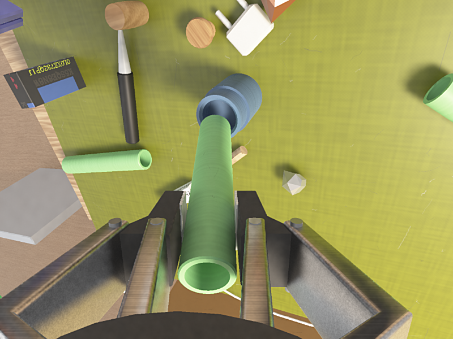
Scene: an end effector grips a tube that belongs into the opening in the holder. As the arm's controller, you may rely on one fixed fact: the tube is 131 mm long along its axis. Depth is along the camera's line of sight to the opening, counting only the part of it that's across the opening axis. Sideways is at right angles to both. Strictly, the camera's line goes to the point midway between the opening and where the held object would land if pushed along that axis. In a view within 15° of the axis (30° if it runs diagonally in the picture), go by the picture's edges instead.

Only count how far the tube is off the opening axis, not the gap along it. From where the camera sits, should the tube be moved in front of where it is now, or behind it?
in front
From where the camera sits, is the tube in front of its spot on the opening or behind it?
behind
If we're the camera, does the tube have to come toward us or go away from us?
toward us
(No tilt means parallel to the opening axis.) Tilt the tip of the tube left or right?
Right
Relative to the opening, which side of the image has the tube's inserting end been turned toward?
Left
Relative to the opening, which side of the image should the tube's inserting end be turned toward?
Right
